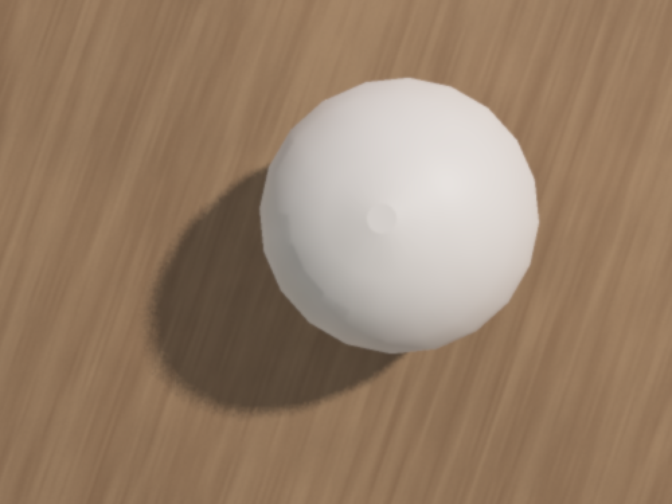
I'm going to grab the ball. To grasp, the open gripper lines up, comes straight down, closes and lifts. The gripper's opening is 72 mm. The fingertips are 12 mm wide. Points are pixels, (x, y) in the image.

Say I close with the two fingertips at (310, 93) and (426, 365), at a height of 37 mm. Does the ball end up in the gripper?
Yes
